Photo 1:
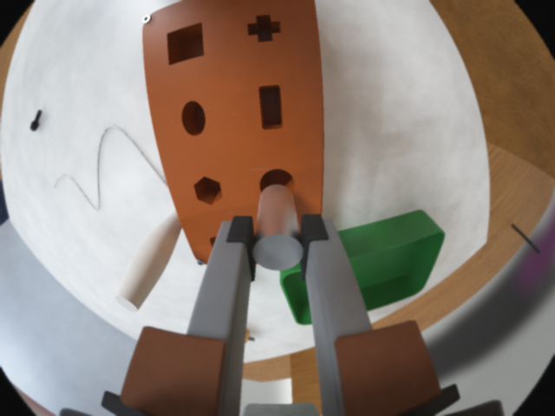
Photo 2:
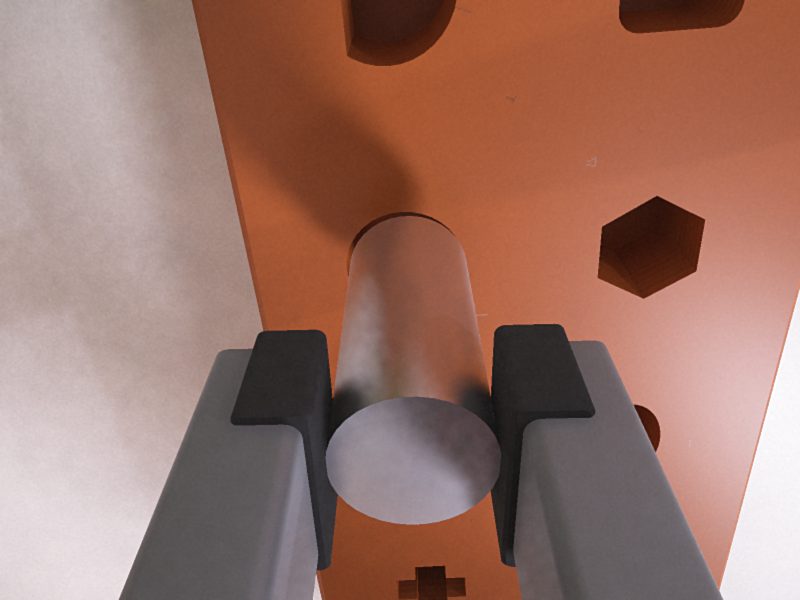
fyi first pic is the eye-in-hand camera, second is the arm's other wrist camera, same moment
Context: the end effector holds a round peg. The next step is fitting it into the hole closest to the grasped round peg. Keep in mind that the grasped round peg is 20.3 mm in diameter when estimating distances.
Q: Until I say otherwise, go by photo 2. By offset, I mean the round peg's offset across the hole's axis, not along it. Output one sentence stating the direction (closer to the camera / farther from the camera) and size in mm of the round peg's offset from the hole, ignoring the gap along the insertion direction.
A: The round peg is 4.8 mm closer to the camera.
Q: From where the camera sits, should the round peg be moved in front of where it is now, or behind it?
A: behind
